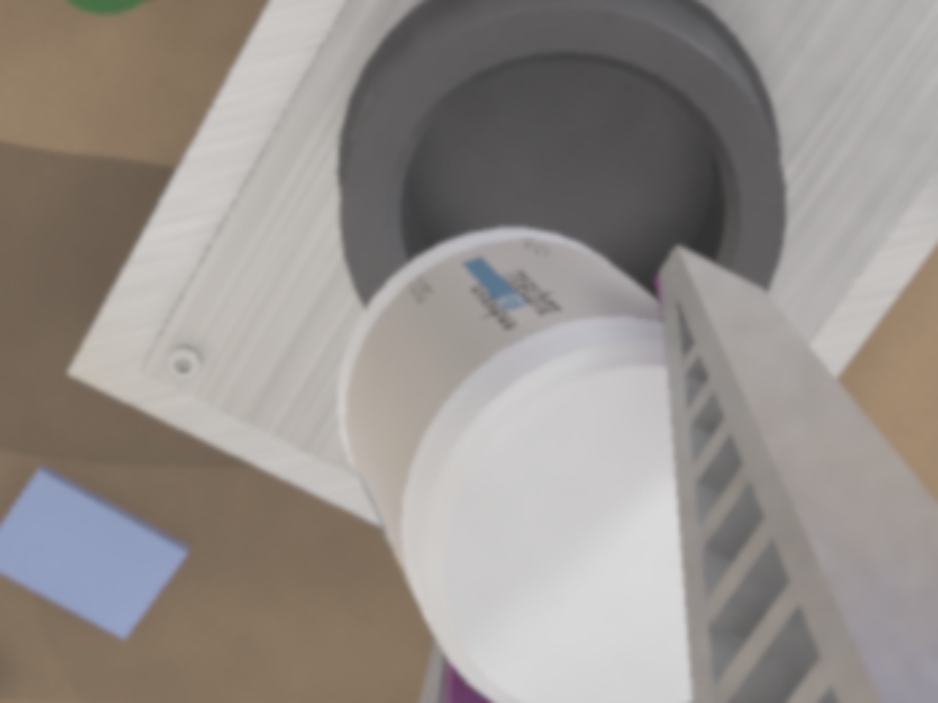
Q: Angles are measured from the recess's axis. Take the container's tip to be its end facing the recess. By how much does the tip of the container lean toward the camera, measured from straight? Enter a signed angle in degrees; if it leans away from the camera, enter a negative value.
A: -8°
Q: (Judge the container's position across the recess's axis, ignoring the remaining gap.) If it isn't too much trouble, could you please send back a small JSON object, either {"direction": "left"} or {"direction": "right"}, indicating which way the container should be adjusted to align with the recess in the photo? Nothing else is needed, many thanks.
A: {"direction": "right"}
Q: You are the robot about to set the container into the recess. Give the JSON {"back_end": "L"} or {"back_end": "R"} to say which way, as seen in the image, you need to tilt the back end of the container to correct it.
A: {"back_end": "L"}
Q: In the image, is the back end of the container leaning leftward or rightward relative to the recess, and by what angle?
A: Rightward, 16°
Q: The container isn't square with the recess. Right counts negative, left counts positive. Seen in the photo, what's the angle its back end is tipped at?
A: -16°
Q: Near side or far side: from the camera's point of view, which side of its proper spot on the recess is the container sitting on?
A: Far side
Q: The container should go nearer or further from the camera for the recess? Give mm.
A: Nearer, 6.4 mm.
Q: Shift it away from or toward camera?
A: Toward
